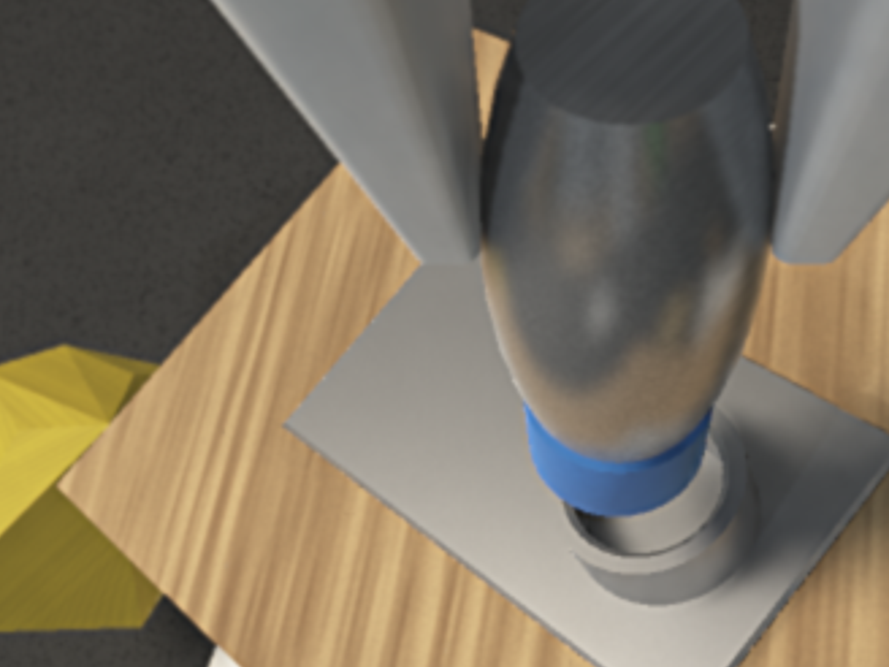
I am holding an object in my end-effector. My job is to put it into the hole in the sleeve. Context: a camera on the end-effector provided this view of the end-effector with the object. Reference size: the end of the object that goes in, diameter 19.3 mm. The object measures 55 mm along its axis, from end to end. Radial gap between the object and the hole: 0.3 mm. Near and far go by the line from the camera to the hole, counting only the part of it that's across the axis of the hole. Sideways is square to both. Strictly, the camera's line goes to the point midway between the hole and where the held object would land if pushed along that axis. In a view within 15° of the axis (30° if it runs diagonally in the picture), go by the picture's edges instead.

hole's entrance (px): (643, 477)
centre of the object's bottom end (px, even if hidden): (616, 440)
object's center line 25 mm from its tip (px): (621, 308)
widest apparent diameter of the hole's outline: 157 px
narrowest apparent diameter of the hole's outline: 136 px
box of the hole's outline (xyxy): [568, 409, 721, 550]
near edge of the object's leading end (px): (652, 509)
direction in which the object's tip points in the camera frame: [0.06, 0.40, 0.92]
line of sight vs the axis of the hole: 29°
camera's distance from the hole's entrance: 13.9 cm
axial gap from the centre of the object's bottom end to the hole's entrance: 19.0 mm
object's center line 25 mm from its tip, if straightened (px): (546, 313)
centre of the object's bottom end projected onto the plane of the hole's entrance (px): (655, 509)
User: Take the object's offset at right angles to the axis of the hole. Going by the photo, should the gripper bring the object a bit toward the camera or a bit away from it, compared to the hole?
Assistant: A bit away from the camera, 4.9 mm.
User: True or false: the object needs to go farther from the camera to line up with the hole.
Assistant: True
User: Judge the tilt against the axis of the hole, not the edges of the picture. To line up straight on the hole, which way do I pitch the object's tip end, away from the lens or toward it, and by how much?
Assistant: Toward the lens, 7°
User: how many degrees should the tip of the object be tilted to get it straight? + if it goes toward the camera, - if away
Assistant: +7°
